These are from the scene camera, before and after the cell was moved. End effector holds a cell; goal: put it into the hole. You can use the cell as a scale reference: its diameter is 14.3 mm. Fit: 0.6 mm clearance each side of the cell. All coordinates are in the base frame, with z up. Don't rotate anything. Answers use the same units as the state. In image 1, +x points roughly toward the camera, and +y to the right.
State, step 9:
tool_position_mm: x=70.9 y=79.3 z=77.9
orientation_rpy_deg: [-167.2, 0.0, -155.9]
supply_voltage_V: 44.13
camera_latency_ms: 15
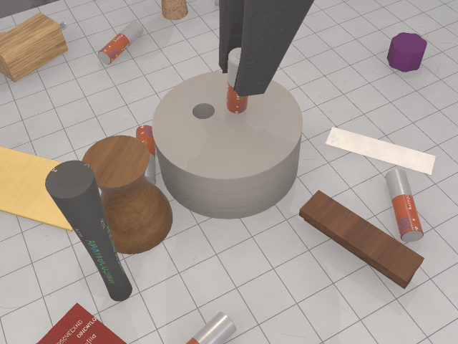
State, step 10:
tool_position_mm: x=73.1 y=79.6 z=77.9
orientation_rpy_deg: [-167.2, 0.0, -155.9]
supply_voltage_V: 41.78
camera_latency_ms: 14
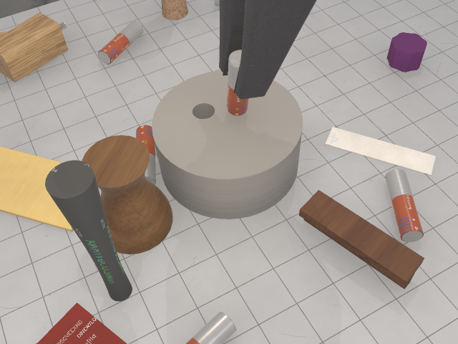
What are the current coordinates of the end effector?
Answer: x=73.1 y=79.6 z=77.9
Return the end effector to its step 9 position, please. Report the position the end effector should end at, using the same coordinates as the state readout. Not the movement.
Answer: x=70.9 y=79.3 z=77.9
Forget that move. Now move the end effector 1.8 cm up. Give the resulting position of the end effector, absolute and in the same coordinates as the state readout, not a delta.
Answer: x=73.1 y=79.6 z=95.9
